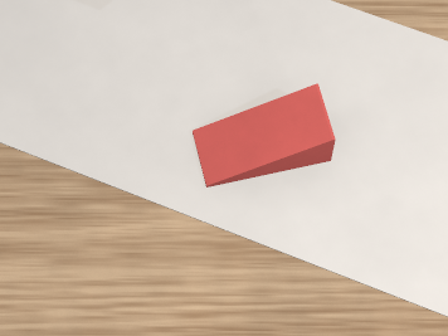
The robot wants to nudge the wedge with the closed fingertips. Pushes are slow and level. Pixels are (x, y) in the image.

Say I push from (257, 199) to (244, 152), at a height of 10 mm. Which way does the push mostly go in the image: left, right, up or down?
up

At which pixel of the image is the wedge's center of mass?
(279, 135)

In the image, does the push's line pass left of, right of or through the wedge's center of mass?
Left of it

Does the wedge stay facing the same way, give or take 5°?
No
